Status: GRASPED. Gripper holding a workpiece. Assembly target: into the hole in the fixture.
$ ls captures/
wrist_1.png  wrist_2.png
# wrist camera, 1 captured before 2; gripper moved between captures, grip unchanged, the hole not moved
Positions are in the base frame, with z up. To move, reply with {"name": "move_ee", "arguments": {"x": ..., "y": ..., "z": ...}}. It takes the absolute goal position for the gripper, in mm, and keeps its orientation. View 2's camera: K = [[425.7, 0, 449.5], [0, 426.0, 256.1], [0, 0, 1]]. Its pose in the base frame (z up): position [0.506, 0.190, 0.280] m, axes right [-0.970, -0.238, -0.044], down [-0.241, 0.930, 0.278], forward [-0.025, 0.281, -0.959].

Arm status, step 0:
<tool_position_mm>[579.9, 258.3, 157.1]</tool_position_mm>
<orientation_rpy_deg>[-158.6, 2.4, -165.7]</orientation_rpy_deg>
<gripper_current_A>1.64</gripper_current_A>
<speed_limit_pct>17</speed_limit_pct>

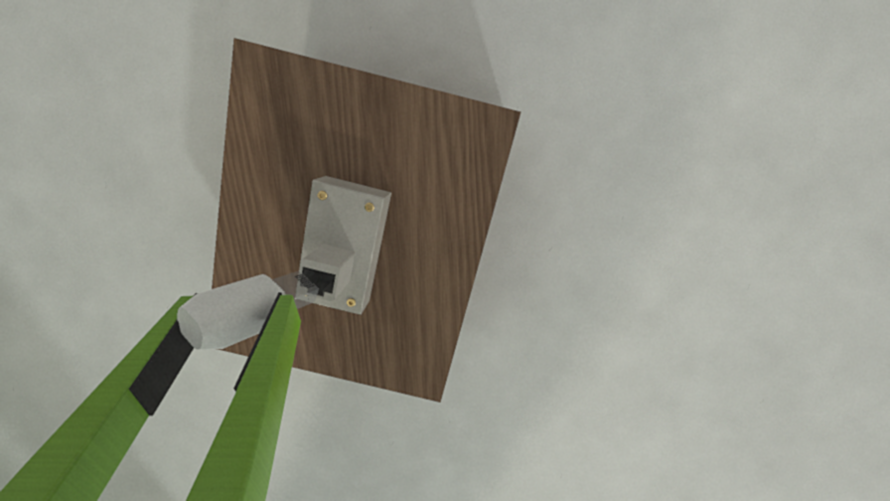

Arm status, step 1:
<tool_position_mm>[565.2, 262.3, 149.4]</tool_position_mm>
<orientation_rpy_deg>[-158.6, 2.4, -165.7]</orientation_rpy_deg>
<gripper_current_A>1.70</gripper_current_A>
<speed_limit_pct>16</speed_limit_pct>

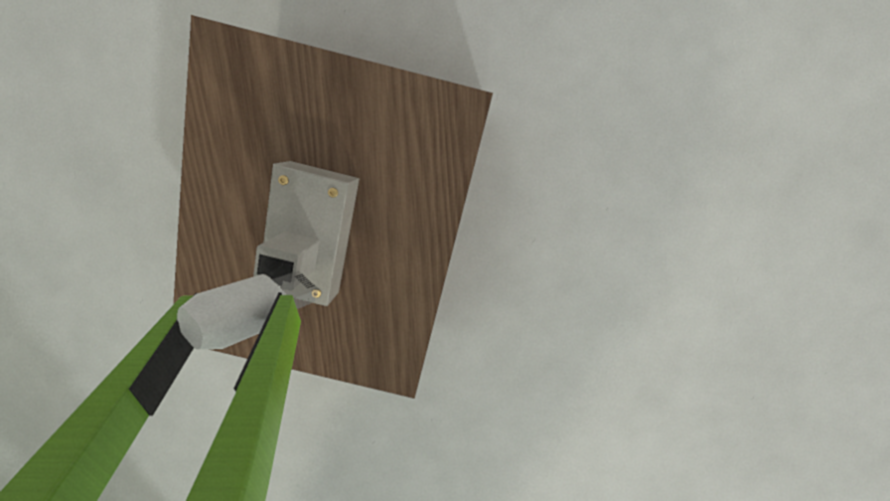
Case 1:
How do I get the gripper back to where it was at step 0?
{"name": "move_ee", "arguments": {"x": 579.9, "y": 258.3, "z": 157.1}}
